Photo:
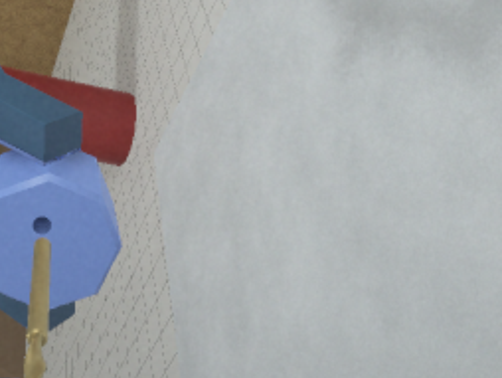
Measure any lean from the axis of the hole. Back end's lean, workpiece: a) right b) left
b

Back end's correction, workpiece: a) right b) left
a

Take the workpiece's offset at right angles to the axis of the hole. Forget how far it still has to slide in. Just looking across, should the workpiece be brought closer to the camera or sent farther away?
farther away

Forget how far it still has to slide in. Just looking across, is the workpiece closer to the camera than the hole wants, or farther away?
closer
